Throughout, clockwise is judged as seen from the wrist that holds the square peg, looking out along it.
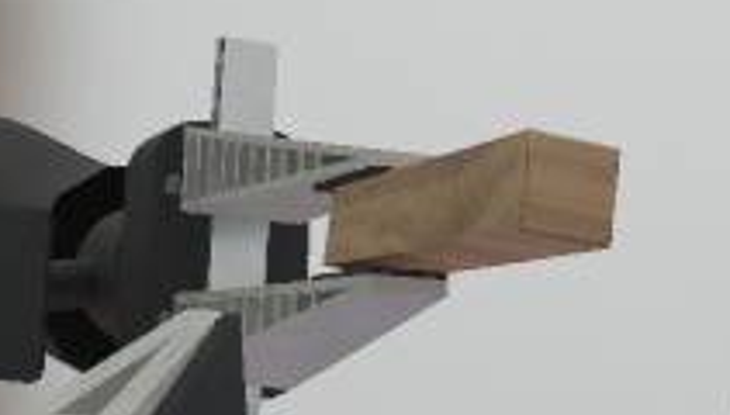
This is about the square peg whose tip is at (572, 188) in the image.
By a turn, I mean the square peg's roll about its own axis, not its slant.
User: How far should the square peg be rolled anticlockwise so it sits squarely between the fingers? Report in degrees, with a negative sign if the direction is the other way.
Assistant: -6.2
